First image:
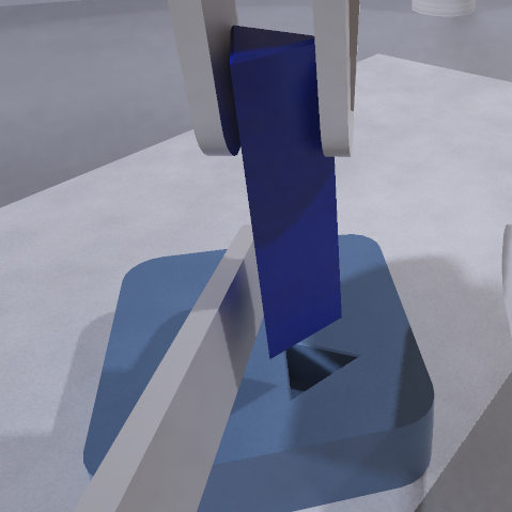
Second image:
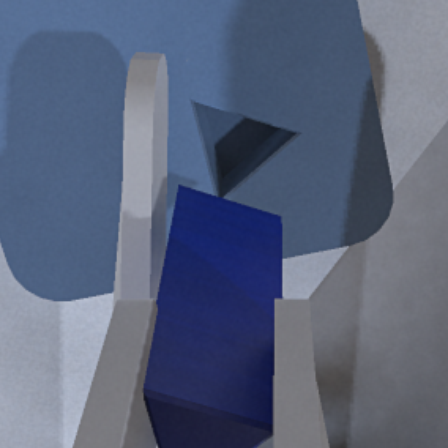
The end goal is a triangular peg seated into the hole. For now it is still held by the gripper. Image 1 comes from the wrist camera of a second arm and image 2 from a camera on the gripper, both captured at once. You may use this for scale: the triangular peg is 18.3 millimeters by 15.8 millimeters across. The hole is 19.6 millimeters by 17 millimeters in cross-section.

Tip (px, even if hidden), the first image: (293, 326)
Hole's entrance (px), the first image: (311, 363)
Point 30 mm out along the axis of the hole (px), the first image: (303, 262)
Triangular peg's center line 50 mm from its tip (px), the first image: (271, 115)
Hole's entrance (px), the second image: (236, 146)
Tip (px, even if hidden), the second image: (221, 225)
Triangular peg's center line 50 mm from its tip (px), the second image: (205, 384)
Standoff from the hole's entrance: 19 mm
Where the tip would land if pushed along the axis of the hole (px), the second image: (226, 188)
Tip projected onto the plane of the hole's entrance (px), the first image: (299, 389)
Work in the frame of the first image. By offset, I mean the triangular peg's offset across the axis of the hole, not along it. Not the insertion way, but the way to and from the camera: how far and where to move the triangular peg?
8 mm farther from the camera
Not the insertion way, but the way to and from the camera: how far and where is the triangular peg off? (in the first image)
8 mm too close to the camera
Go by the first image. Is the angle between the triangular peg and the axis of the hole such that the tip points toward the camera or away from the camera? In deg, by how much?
Away, 3 degrees
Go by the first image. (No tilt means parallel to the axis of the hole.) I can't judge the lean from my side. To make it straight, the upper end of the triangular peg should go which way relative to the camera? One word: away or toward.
away
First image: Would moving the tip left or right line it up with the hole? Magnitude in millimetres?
Right, 3 mm
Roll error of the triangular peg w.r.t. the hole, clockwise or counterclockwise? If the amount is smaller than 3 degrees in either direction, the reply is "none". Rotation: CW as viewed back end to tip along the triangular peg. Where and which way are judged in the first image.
none
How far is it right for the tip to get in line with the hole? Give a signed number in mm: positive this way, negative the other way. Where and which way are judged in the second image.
1
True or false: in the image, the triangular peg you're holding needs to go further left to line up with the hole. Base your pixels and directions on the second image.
False
